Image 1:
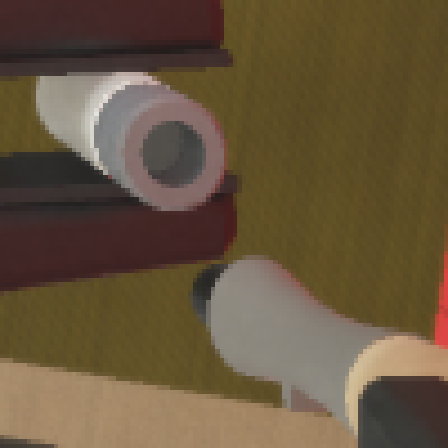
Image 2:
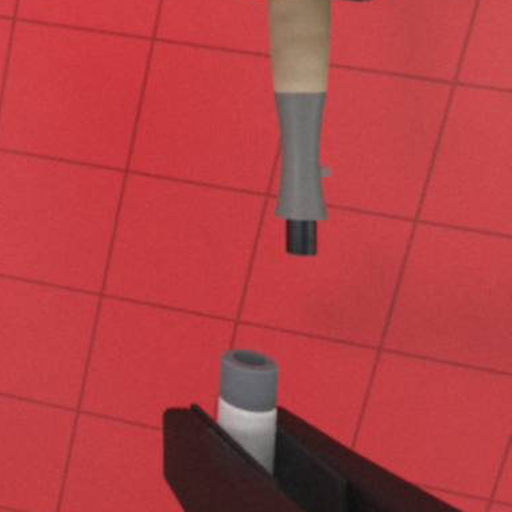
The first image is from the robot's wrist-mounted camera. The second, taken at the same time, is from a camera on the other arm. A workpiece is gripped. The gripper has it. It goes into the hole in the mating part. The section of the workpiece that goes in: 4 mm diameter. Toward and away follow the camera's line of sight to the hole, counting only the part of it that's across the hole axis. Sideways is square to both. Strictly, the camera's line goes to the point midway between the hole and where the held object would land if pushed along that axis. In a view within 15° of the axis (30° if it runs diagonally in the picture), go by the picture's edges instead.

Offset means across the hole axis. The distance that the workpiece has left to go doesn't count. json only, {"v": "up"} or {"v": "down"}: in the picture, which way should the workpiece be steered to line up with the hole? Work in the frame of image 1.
{"v": "up"}

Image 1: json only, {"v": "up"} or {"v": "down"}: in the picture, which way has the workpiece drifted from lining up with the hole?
{"v": "down"}

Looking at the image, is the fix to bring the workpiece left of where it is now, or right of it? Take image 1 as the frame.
The fix is to bring it right.

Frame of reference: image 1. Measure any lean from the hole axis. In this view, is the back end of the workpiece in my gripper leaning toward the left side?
No

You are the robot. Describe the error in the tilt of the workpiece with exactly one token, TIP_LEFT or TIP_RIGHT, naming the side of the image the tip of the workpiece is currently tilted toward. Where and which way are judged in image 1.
TIP_LEFT
